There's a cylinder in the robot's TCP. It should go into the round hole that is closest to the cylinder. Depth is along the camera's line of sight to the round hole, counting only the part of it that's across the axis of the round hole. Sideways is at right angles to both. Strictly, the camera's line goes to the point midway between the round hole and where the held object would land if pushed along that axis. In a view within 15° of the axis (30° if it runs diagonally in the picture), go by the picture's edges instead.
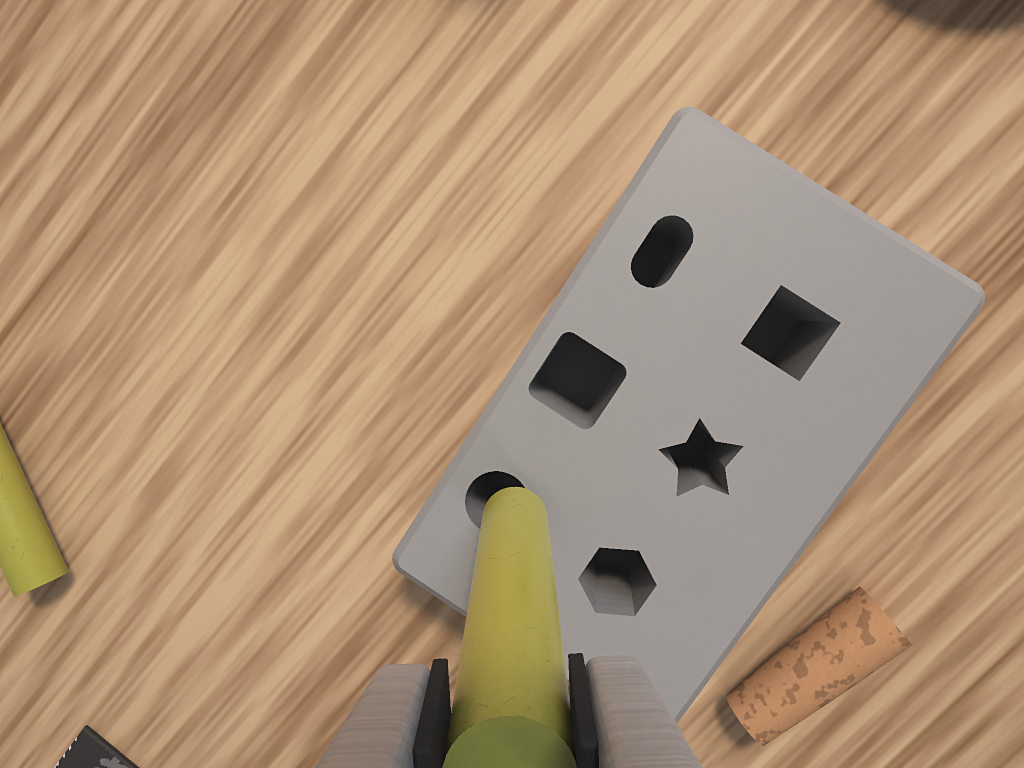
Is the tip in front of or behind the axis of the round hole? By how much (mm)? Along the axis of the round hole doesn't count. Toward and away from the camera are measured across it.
behind, 0.2 mm
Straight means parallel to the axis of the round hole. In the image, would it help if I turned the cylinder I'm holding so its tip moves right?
Yes
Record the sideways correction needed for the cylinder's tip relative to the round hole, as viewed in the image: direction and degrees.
Right, 6°
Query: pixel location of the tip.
[514, 518]
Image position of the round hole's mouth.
[497, 502]
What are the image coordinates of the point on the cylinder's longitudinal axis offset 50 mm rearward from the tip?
[512, 630]
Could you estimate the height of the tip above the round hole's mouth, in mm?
4.5 mm
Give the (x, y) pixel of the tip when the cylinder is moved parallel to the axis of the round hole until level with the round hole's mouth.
[517, 512]
